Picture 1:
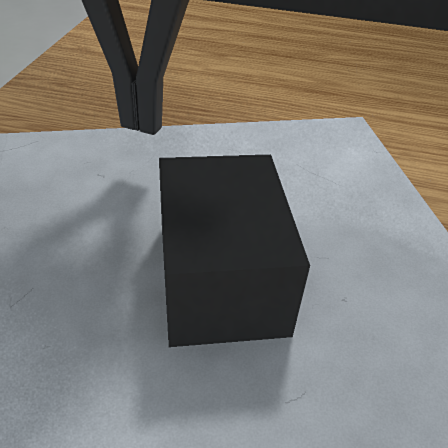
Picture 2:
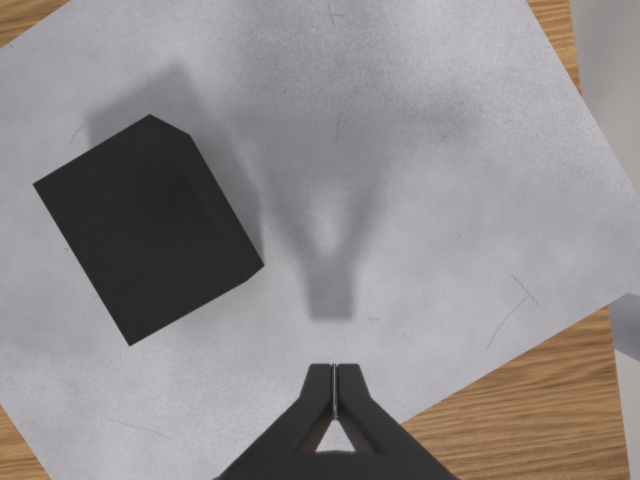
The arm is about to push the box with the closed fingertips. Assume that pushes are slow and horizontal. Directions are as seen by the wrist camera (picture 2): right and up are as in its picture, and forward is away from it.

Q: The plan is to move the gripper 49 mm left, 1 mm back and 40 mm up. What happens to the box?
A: It slides along with almost no turn.

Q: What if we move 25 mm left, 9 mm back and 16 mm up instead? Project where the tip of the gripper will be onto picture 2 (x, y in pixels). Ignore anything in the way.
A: (265, 339)

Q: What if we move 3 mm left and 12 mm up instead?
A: (325, 345)
